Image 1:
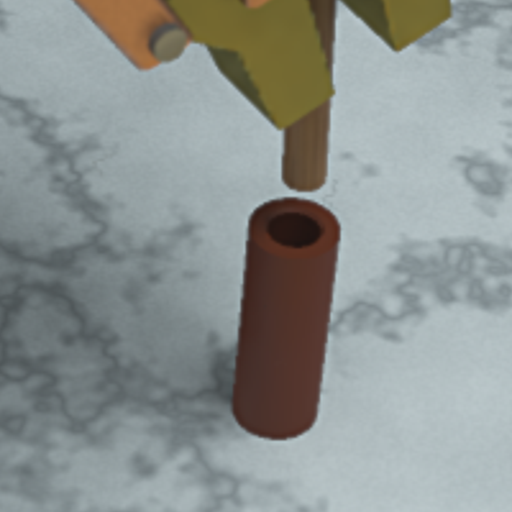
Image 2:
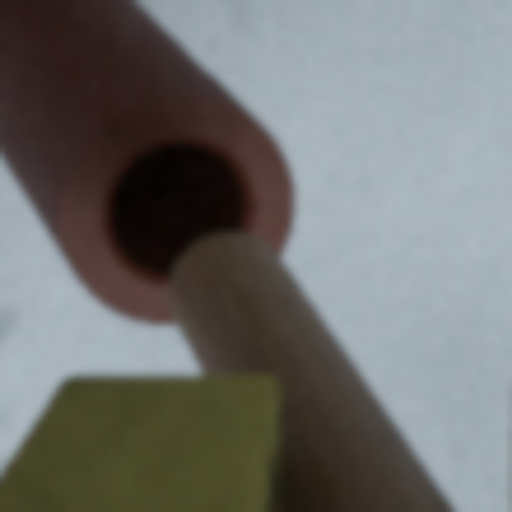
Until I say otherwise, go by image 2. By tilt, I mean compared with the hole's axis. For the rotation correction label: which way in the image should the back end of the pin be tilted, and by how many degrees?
Right, 3°
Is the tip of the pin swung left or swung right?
It's swung right.
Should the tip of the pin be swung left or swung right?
It should be swung left.
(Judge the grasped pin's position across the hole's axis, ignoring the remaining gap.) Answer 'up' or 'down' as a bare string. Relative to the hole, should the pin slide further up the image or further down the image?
up
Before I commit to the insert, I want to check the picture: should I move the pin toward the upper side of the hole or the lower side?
Move it toward the upper side in the picture.
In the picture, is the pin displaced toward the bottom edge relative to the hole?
Yes
